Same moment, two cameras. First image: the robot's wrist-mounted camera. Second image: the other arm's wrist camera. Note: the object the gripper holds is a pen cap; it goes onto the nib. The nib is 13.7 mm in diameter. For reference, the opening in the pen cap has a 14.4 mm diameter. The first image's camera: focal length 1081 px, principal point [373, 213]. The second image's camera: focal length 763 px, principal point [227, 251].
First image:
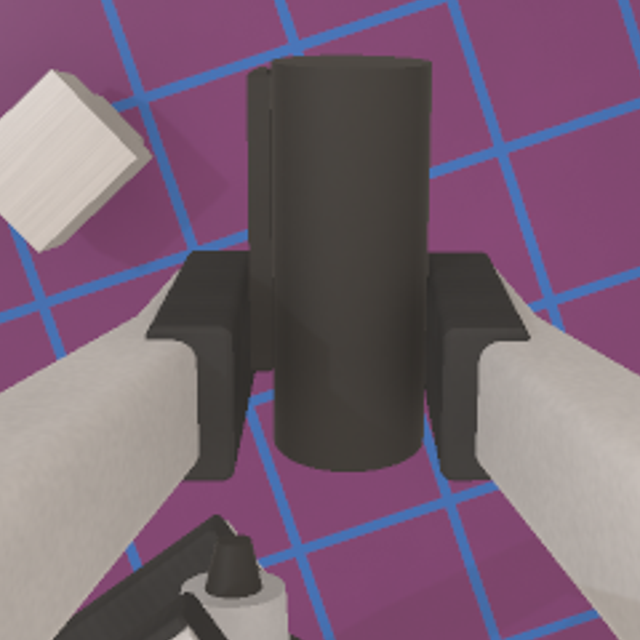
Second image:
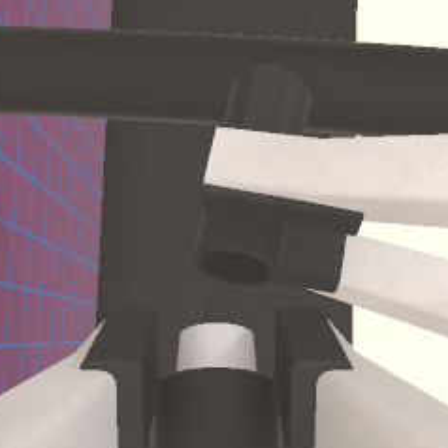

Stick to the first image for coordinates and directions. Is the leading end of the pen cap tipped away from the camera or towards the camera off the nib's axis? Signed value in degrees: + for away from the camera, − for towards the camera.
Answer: 11

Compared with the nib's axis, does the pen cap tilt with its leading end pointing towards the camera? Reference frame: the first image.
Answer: no

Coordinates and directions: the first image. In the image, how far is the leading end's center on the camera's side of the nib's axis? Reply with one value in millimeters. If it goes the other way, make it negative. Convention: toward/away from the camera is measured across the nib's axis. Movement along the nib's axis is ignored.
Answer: 4.2

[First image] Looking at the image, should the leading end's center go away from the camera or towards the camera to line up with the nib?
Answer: away
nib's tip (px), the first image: [234, 539]
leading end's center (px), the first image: [348, 439]
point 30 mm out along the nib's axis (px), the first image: [237, 287]
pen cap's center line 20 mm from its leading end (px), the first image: [350, 272]
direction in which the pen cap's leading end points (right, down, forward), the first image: [-0.01, 0.98, 0.22]
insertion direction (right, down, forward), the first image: [-0.02, 1.00, 0.03]
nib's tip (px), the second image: [216, 304]
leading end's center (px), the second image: [235, 268]
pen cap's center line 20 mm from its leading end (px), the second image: [253, 182]
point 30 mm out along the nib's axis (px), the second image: [216, 157]
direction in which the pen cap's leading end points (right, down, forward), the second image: [-0.19, 0.89, -0.42]
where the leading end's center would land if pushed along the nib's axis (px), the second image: [236, 330]
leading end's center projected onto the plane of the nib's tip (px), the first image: [346, 551]

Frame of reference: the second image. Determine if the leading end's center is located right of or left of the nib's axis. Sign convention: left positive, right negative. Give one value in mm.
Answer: -3.5

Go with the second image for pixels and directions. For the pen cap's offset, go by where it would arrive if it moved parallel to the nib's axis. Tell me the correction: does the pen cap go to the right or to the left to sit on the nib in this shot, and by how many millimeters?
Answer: To the left, 3.5 millimeters
